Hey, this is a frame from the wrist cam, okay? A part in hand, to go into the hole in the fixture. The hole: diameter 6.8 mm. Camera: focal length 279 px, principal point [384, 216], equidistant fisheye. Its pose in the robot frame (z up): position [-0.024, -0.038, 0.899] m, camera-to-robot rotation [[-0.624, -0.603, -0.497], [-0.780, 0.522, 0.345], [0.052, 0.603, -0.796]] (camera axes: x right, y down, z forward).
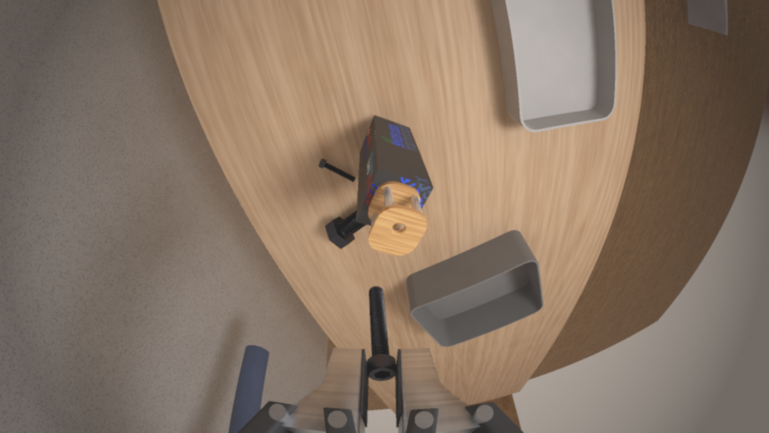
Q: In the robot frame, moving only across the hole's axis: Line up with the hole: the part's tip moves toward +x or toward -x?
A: -x
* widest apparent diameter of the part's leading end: 14 px
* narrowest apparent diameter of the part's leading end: 10 px

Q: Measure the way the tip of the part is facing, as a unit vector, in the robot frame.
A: [-0.12, 0.12, -0.98]

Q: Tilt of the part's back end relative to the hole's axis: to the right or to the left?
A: right

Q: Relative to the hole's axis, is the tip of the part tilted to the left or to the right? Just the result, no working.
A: left
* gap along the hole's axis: 44.8 mm

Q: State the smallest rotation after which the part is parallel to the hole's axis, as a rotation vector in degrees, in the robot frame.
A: [-7, -7, 0]
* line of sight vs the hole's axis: 40.1°
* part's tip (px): [375, 291]
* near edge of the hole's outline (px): [398, 223]

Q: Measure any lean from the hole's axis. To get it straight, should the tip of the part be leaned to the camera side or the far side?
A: Lean it 9.9° to the camera side.

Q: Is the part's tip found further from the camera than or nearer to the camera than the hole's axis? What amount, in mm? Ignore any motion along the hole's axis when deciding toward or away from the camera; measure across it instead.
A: 5.9 mm nearer

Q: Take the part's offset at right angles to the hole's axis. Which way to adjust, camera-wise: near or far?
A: Far.
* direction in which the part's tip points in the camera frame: [-0.07, -0.45, 0.89]

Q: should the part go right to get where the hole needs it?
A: yes

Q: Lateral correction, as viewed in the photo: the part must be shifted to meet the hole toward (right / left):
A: Right
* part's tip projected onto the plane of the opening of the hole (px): [373, 222]
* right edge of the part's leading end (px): [383, 290]
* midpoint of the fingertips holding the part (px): [381, 364]
